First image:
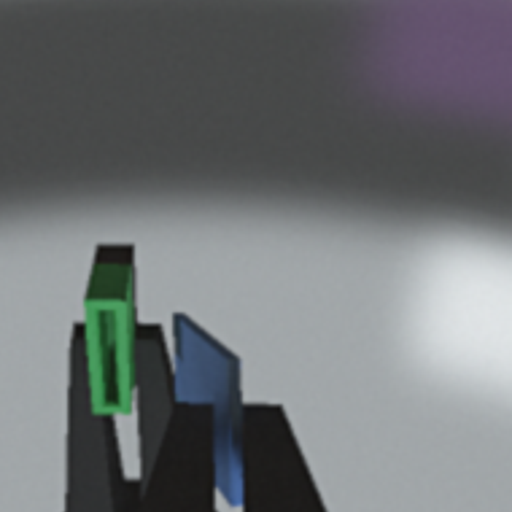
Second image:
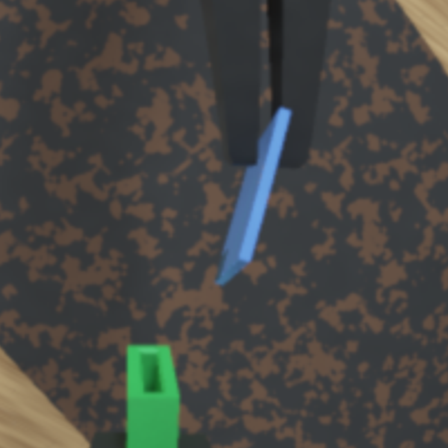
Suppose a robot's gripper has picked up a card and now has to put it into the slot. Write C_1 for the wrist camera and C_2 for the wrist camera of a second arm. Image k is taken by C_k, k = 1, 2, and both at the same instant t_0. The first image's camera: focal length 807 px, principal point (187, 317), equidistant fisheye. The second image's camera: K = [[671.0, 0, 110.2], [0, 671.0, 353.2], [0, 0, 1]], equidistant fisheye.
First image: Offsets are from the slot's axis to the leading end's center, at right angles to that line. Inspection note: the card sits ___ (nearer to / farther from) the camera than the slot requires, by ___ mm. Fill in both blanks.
Nearer to, 11.7 mm

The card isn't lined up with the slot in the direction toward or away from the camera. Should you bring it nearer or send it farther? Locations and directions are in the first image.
Farther

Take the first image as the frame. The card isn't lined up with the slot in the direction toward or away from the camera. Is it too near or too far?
Too near

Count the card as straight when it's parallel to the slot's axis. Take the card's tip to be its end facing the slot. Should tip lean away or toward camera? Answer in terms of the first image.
toward

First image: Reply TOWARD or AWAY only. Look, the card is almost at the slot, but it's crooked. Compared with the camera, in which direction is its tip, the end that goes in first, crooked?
AWAY

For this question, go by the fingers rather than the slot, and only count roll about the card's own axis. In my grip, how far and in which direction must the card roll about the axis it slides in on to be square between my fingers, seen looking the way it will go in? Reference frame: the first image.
3.3° clockwise

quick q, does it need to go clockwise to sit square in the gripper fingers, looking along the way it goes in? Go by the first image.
yes

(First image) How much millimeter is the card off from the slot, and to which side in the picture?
14.4 mm to the right

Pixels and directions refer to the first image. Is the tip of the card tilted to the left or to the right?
The tip is tilted to the left.

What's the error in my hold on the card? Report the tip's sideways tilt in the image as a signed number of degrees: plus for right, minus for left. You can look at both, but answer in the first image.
-14.4°

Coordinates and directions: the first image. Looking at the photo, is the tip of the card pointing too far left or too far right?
It's pointing too far left.
